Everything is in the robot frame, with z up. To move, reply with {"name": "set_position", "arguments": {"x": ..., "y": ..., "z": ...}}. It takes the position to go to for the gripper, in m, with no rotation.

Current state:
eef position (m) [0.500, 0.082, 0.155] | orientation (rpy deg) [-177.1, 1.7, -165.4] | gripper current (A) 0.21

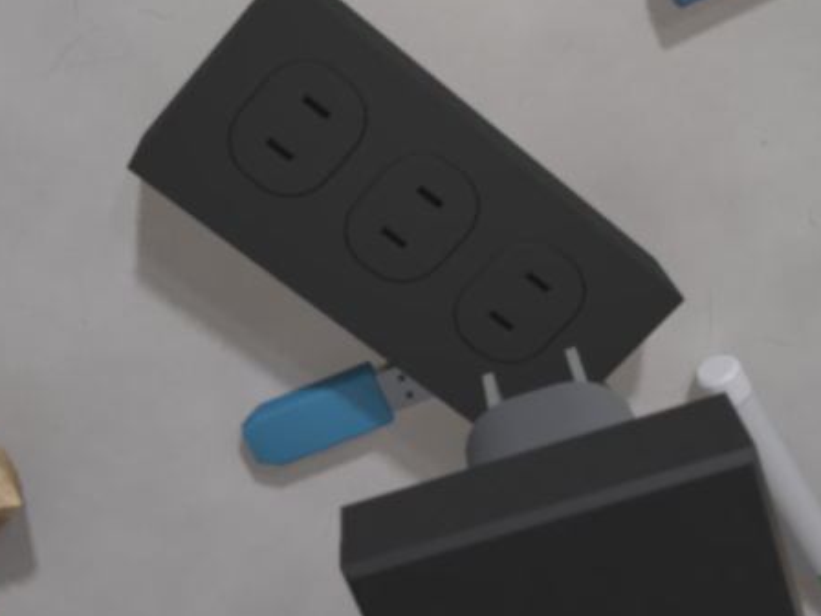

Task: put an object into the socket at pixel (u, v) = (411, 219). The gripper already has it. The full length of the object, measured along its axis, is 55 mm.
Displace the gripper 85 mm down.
{"name": "set_position", "arguments": {"x": 0.500, "y": 0.082, "z": 0.070}}
